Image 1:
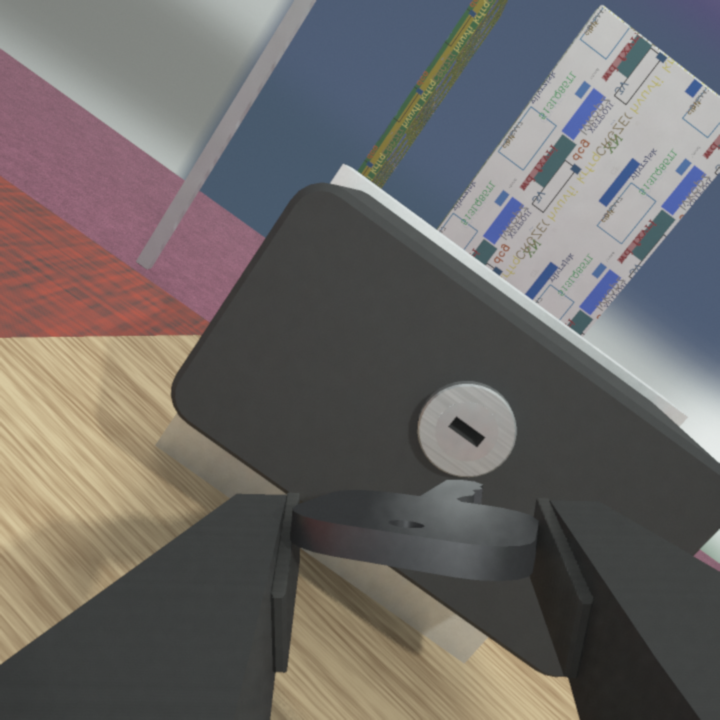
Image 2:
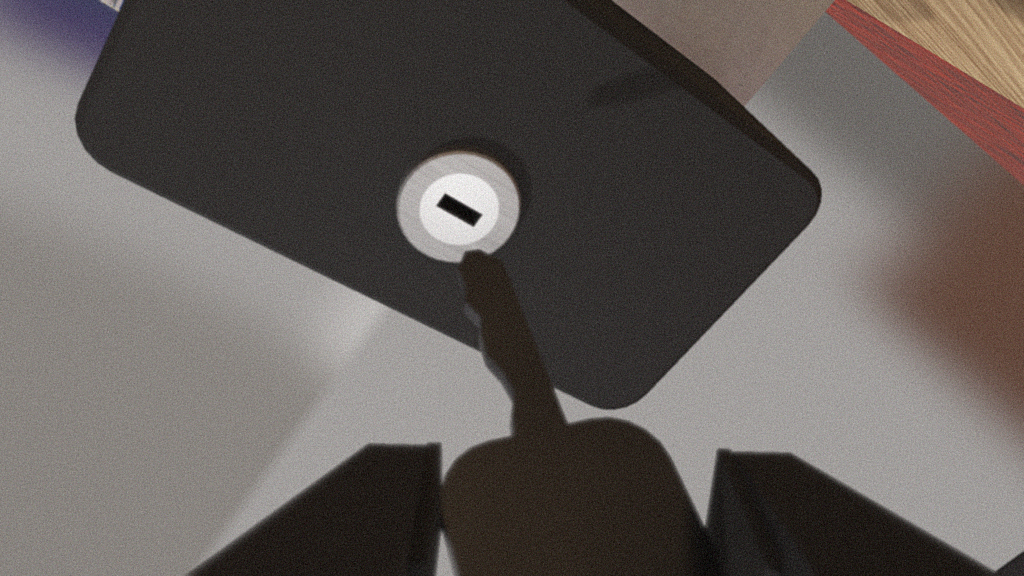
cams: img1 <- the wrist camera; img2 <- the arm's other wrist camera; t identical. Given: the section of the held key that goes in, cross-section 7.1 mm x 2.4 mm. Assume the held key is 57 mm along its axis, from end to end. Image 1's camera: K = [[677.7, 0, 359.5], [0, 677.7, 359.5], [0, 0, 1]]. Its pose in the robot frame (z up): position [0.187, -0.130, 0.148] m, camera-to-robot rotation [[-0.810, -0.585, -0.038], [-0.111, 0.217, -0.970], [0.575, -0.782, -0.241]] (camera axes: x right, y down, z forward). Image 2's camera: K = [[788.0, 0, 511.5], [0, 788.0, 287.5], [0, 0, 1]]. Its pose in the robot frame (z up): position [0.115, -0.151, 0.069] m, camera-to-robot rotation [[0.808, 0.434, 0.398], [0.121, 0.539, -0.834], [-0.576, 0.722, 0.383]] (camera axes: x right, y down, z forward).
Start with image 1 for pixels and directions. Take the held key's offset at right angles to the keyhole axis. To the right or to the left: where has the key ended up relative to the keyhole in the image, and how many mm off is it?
To the left, 1.0 mm
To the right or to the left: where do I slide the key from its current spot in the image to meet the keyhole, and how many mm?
To the right, 1.0 mm
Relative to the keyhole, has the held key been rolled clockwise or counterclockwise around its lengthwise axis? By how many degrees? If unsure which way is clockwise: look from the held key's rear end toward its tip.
counterclockwise, 33 deg
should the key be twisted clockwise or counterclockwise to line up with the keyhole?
clockwise
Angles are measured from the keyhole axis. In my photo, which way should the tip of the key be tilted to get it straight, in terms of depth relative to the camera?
Toward the camera
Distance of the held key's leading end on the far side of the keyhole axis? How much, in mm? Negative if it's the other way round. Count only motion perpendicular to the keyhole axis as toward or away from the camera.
3.4
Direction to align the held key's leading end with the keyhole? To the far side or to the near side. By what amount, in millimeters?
near side, 3.4 mm
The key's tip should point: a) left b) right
a
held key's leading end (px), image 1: (468,487)
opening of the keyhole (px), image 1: (466,431)
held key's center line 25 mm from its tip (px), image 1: (445,506)
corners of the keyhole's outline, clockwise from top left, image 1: (456,416), (485,437), (477,447), (447,426)
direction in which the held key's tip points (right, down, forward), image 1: [0.29, 0.07, 0.96]
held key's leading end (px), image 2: (471,255)
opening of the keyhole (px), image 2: (459,210)
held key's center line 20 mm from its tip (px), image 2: (513,368)
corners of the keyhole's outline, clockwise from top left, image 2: (444,192), (483,214), (473,227), (435,205)
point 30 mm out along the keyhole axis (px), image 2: (474,312)
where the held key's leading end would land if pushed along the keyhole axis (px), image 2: (461,190)
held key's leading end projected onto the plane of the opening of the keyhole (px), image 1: (463,447)
